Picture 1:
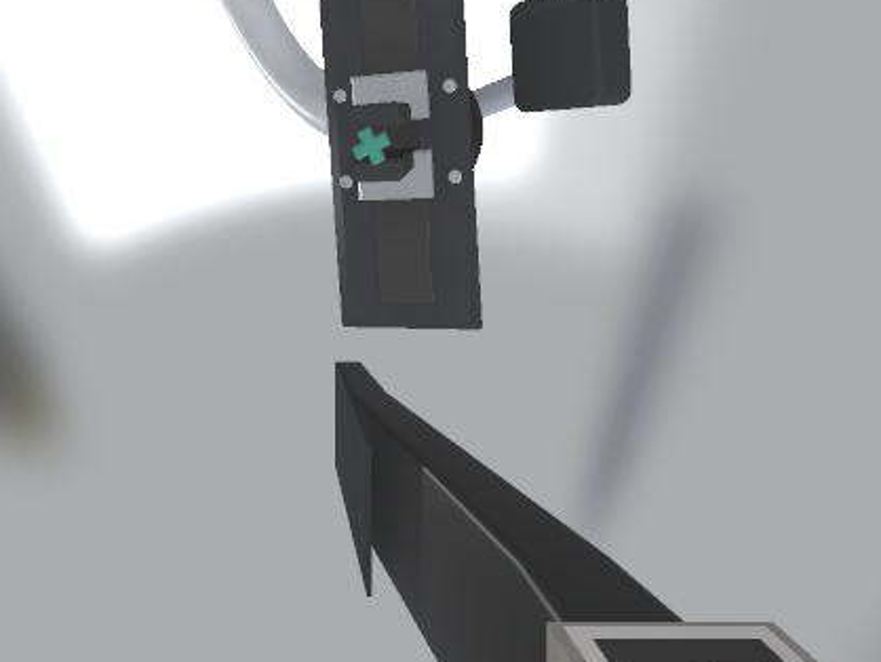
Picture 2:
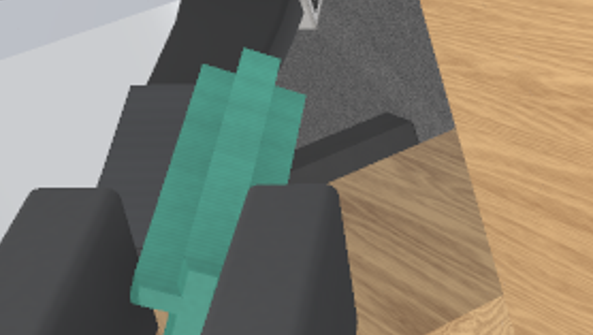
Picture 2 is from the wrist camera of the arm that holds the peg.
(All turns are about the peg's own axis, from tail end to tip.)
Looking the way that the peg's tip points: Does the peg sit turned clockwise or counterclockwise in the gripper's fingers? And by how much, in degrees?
Clockwise, 23°

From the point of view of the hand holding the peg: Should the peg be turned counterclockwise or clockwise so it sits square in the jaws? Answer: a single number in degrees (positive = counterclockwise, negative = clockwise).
23
